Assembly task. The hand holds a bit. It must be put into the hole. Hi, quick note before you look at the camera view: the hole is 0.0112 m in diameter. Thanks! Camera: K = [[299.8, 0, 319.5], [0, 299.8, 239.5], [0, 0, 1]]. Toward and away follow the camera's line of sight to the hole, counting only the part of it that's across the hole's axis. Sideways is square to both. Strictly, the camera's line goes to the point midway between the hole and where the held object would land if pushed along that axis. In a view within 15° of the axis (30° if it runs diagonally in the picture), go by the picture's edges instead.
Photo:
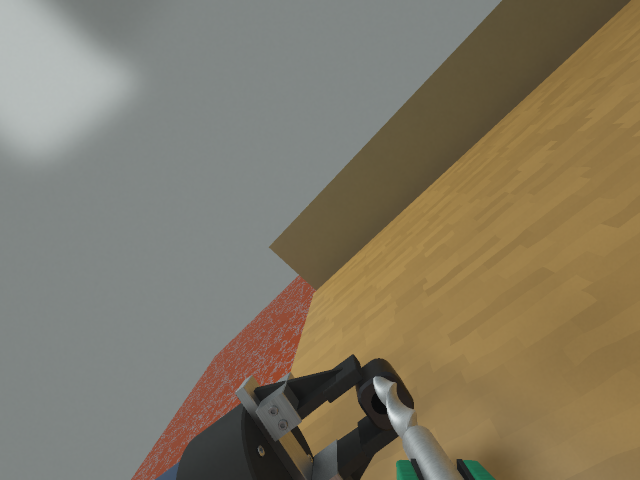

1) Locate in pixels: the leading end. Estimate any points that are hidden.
[383, 382]

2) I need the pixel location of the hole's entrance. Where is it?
[383, 402]

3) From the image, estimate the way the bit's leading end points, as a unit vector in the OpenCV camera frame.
[-0.02, 0.08, 1.00]

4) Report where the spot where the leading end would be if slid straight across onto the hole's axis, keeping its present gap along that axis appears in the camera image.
[384, 406]

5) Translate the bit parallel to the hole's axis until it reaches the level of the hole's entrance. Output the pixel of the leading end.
[381, 379]

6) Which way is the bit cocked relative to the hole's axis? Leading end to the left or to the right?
left

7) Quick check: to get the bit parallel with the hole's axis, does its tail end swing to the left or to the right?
left

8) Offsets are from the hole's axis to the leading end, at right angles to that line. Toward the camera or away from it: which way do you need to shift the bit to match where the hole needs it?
Away

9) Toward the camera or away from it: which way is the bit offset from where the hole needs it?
Toward
